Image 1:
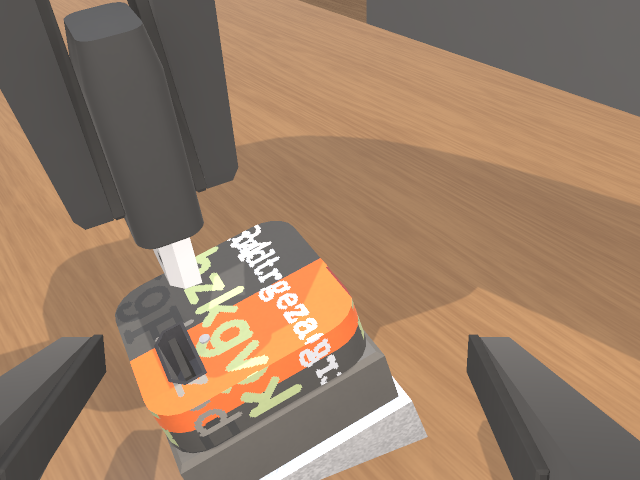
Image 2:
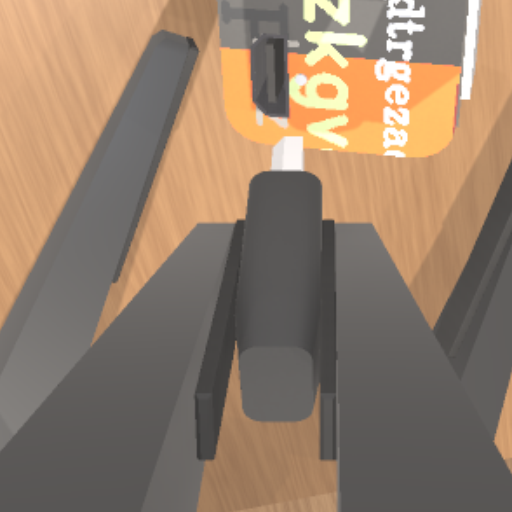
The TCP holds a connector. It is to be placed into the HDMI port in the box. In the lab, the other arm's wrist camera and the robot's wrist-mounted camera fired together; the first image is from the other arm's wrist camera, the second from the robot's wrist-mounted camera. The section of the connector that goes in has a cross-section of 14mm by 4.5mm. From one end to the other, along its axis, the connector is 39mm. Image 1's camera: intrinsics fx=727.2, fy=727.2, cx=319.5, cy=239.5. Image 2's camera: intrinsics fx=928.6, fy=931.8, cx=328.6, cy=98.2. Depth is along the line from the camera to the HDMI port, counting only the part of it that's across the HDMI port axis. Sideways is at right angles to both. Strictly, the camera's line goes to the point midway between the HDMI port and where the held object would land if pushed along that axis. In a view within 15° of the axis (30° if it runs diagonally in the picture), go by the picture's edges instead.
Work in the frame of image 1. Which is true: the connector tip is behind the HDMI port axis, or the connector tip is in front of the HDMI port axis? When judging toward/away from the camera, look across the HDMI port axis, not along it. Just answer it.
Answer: In front

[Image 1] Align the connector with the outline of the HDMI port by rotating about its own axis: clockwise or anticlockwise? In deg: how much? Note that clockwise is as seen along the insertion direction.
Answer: 0 deg

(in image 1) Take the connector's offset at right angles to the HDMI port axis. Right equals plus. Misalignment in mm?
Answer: 7.0 mm

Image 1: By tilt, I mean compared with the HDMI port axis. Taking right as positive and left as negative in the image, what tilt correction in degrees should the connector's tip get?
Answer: 9°

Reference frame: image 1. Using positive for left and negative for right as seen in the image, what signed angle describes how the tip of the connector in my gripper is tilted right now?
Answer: 9°
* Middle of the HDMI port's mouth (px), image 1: (177, 354)
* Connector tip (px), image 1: (176, 264)
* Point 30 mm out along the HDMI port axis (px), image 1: (99, 224)
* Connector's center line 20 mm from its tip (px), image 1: (142, 153)
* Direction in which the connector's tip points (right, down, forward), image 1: [0.12, 0.80, 0.59]
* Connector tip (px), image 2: (288, 173)
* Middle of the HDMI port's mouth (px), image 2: (269, 76)
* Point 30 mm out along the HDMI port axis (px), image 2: (223, 183)
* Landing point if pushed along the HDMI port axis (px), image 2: (312, 103)
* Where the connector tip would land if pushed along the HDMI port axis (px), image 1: (222, 349)
